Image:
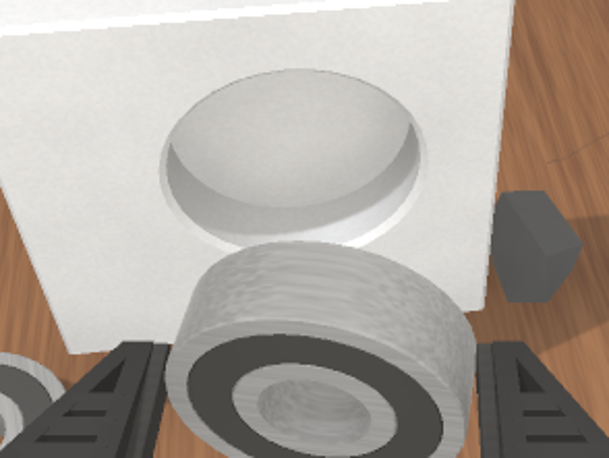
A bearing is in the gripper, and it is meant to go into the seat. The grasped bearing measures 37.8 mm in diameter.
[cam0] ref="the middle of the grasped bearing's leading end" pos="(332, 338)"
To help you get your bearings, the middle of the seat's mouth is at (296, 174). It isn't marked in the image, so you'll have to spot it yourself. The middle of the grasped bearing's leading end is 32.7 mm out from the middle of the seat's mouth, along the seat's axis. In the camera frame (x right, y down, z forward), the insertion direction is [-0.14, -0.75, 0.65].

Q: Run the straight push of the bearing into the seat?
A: No. Tilt the bearing's tail end 17° right, pivoting on its leading end. Move the bearing 2.6 mm left and 1.9 mm to the far side. Then push it straight in.
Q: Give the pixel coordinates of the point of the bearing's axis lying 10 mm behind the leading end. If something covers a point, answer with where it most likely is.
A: (316, 403)
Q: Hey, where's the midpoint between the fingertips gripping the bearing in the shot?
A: (323, 352)
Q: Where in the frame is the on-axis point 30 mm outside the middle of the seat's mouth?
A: (312, 333)
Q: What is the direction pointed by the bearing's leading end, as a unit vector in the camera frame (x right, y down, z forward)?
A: [0.14, -0.74, 0.66]
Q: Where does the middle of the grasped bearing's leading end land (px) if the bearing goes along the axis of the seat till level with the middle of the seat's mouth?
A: (312, 164)
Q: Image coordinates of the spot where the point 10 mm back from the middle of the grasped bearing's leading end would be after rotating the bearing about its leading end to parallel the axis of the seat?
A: (340, 403)
